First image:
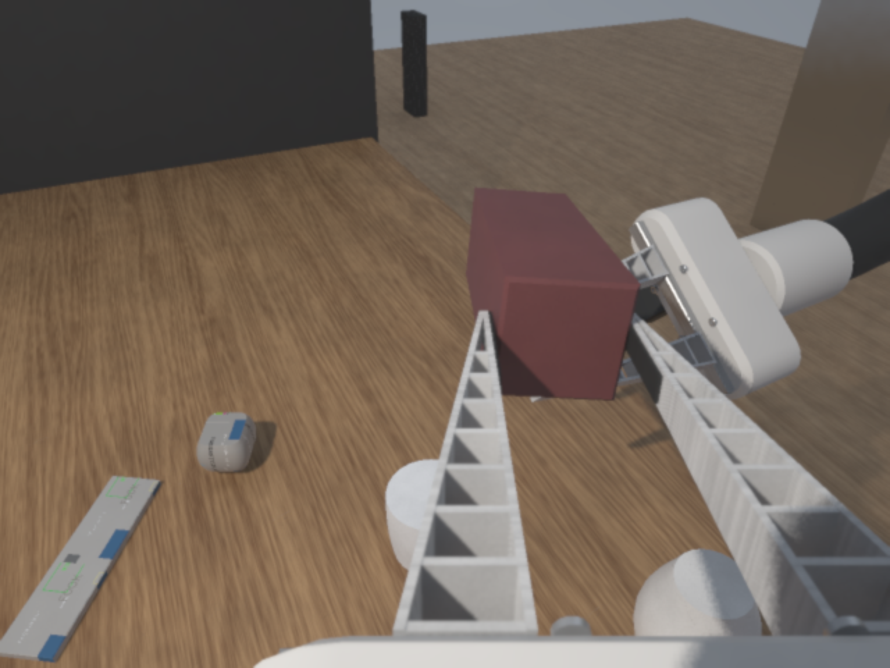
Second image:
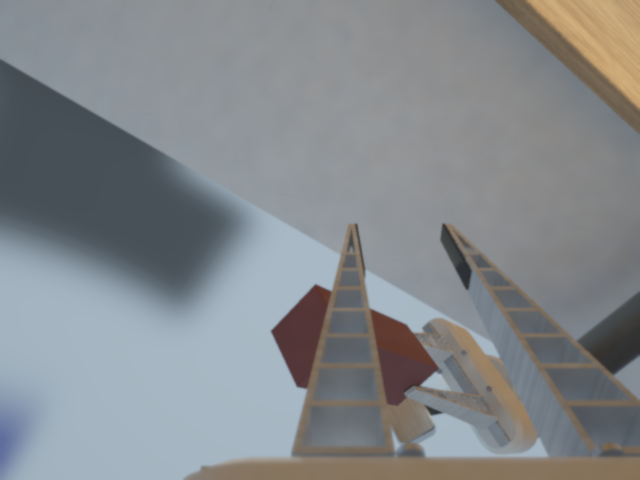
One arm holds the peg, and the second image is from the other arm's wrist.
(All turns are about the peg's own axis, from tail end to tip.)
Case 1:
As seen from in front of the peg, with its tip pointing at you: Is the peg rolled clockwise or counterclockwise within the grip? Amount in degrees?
4.6 degrees counterclockwise
